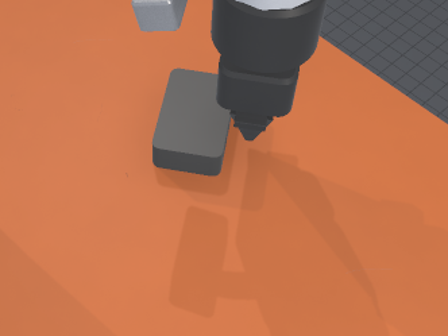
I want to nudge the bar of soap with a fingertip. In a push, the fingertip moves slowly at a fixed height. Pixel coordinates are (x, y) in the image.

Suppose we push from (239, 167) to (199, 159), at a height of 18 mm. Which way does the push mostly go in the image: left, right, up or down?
left

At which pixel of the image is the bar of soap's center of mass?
(195, 120)

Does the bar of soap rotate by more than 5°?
Yes
